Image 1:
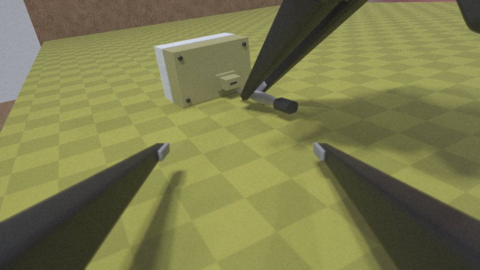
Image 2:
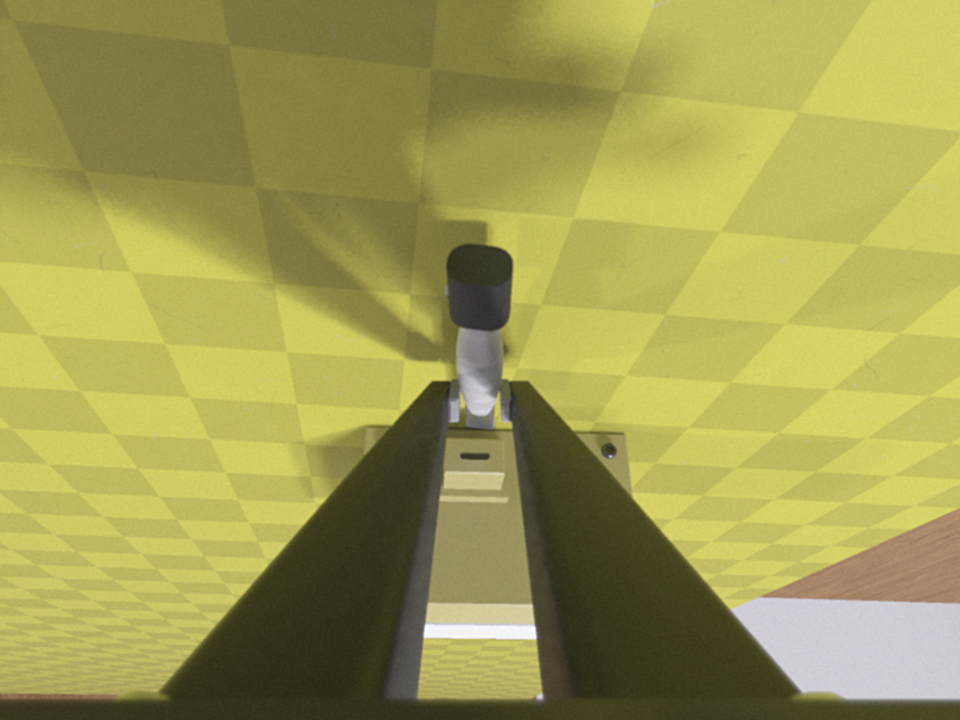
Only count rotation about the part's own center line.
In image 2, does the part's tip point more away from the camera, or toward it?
Away
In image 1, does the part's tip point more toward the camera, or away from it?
Away
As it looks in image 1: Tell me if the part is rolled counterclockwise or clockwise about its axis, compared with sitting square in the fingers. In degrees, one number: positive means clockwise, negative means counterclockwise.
8
